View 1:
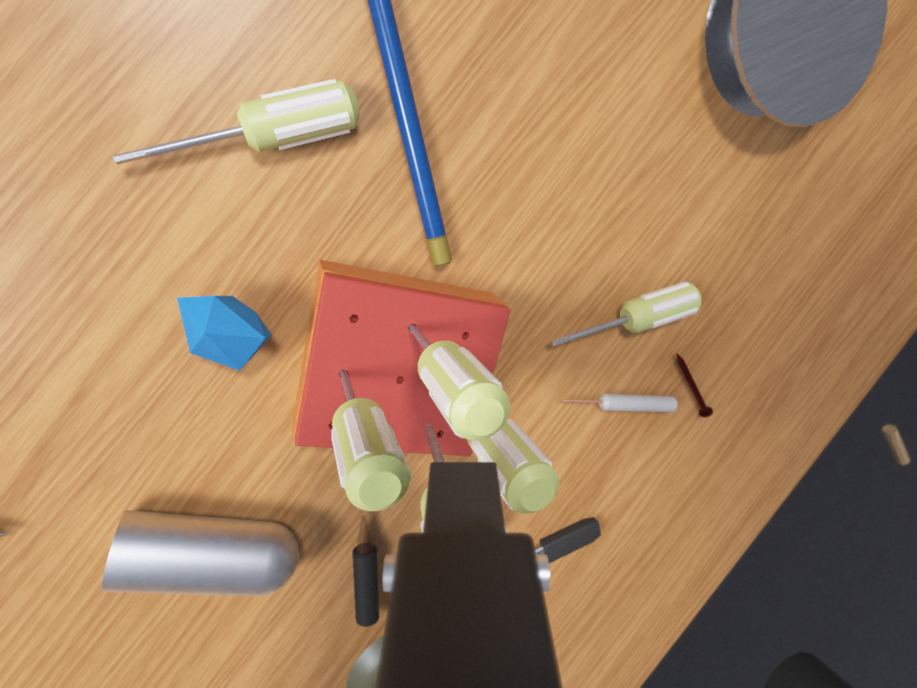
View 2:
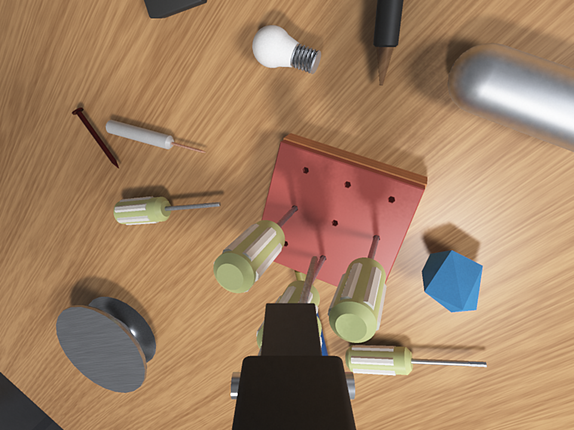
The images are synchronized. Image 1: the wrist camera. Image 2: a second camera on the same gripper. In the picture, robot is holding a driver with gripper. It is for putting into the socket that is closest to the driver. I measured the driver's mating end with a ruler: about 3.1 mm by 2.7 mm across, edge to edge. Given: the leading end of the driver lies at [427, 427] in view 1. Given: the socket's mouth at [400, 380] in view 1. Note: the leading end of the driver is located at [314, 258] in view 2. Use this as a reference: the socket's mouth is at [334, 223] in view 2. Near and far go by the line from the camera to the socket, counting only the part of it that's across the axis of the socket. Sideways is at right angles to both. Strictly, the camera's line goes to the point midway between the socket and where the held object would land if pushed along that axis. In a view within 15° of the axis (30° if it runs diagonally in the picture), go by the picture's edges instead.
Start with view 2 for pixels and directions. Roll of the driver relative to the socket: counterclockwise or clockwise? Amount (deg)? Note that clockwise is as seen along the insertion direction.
Can't tell exactly from this view: somewhere between 12° clockwise and 21° counterclockwise. A closer look or another angle would help.
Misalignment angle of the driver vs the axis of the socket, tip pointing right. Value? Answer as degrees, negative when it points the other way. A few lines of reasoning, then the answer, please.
Tip at [314, 258]
30 mm back along its center line: [304, 297]
If it were straight, that would be at [295, 292]
The difference has a component of 10.6 px right
At about 2.66 px/mm, that's 10.6 / 2.66 = 4.0 mm
Its tail end leans asin(4.0 / 30) = 8° that way, so its tip points left
Final answer: -8
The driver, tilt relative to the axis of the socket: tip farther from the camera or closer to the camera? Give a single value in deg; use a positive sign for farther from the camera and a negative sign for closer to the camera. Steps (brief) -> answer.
If it were straight, the driver would be seen about 30° from end-on
It's seen about 31° from end-on
Its tail end leans 31 - 30 = 1° farther from the camera, so its tip points closer to the camera
Final answer: -1
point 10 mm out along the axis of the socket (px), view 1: [405, 389]
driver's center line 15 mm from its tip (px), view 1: [434, 447]
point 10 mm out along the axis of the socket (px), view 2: [330, 229]
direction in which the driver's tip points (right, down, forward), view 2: [0.20, -0.39, 0.90]
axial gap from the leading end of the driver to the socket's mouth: 43.8 mm
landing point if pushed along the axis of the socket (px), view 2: [334, 224]
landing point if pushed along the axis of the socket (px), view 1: [400, 378]
